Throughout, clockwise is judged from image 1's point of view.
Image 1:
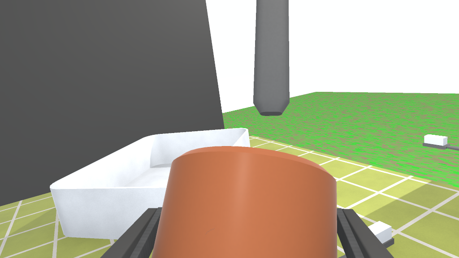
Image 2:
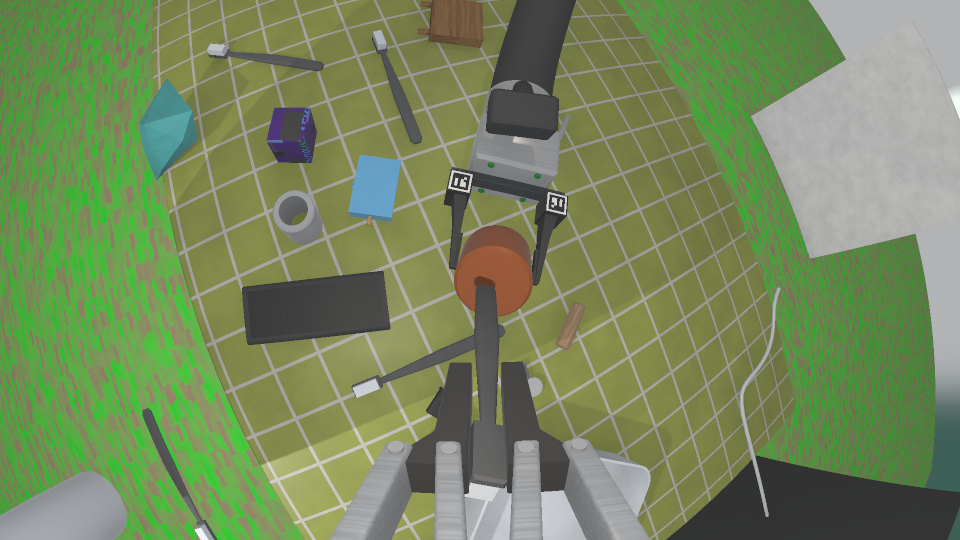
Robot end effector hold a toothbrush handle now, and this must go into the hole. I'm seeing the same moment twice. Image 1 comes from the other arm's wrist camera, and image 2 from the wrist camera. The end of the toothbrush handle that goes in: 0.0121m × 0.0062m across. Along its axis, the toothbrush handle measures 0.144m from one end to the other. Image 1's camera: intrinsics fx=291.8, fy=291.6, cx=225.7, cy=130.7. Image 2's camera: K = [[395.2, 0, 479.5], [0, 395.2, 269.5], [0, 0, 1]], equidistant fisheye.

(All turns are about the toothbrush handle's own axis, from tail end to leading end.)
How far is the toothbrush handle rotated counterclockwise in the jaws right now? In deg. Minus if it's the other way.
18
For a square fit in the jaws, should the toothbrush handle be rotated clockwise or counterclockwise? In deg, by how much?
Clockwise, 18°
